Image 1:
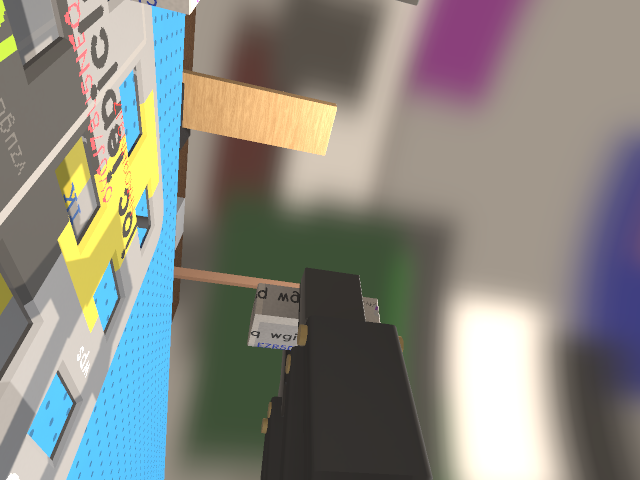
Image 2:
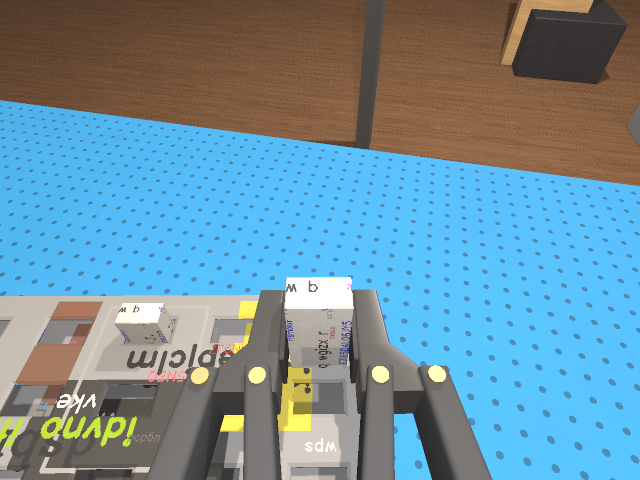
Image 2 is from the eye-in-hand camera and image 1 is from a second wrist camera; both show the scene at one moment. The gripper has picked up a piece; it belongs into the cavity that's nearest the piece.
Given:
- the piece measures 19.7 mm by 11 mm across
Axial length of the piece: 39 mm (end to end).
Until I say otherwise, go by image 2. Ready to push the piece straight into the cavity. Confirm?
Yes. It's lined up and straight, so slide it straight in.
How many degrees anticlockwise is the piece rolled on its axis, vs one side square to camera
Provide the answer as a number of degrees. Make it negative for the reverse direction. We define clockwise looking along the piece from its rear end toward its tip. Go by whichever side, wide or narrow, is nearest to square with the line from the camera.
0.1
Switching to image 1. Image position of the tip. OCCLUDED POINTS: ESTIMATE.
(252, 314)
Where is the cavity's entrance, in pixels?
(111, 297)
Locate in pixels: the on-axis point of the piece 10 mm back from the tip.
(283, 318)
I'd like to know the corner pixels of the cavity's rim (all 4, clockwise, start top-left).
(114, 256), (123, 298), (107, 336), (95, 295)
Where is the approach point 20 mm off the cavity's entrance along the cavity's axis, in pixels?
(180, 305)
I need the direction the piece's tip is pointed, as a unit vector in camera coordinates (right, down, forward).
[-0.97, -0.16, -0.18]
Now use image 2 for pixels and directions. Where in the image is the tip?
(318, 353)
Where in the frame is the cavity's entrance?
(318, 397)
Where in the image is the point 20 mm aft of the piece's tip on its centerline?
(318, 325)
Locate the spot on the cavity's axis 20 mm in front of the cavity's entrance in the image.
(318, 378)
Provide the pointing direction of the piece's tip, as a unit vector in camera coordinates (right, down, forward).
[-0.01, 0.70, 0.71]
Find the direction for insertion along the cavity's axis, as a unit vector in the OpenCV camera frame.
[-0.01, 0.70, 0.71]
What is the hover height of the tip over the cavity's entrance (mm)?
41.8
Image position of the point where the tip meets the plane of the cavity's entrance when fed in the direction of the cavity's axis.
(318, 397)
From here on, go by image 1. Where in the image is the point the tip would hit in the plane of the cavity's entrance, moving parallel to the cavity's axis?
(111, 297)
